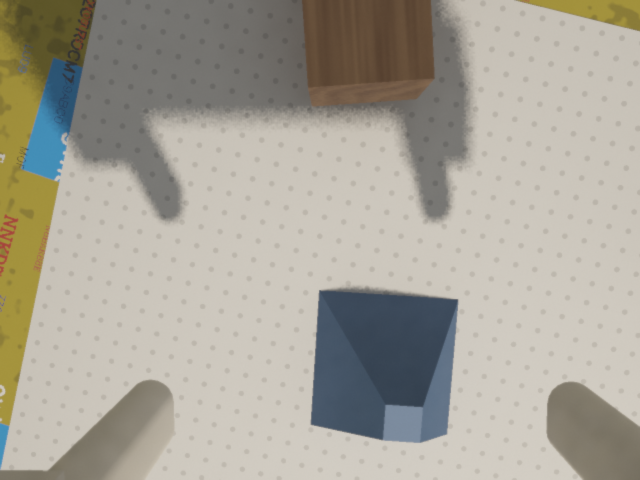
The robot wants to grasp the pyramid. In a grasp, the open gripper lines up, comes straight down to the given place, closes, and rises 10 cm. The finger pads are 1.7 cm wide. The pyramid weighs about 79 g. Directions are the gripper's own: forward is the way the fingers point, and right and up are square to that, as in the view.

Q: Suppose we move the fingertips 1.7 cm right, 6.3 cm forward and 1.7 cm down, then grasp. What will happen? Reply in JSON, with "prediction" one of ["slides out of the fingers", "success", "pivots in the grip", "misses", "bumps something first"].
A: {"prediction": "success"}

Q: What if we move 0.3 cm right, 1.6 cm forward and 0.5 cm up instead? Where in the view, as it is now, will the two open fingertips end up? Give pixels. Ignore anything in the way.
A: (203, 371) and (535, 373)

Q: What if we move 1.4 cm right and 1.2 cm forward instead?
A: (241, 395) and (581, 397)

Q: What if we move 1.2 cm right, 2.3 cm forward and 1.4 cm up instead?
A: (240, 330) and (558, 330)

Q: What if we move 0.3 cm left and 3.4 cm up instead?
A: (159, 268) and (539, 268)
